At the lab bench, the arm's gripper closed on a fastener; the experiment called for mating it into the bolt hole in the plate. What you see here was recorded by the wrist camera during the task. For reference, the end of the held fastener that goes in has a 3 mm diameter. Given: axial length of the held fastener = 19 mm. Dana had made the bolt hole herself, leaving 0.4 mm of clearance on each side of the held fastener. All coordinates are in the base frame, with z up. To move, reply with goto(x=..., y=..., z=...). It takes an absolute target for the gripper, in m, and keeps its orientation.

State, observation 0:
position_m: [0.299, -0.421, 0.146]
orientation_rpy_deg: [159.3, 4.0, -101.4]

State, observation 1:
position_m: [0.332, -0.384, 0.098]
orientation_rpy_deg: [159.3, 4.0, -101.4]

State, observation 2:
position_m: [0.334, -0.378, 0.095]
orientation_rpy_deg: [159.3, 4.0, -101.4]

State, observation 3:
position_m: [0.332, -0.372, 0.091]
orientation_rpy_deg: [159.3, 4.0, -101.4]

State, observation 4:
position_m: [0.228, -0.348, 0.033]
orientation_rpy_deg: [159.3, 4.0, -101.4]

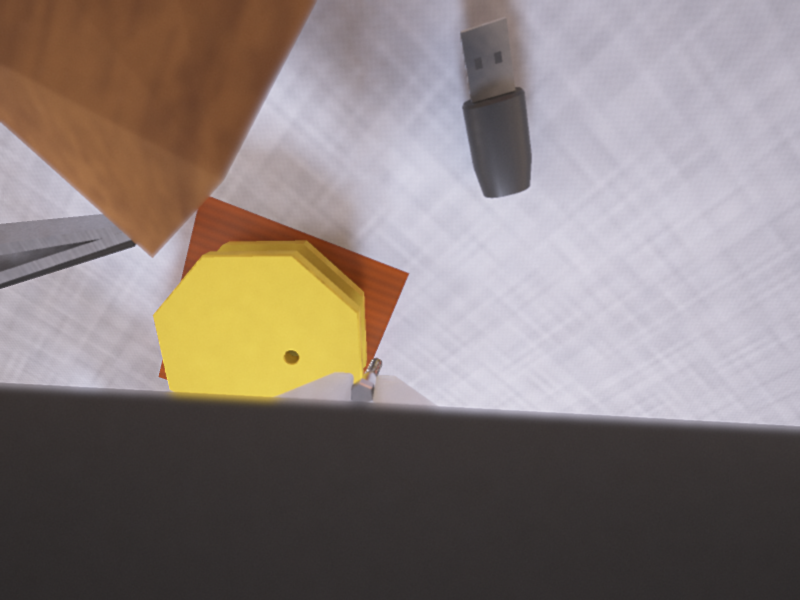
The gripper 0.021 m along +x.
goto(x=0.249, y=-0.348, z=0.033)

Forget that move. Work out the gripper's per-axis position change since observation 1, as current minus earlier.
[-0.104, 0.036, -0.065]
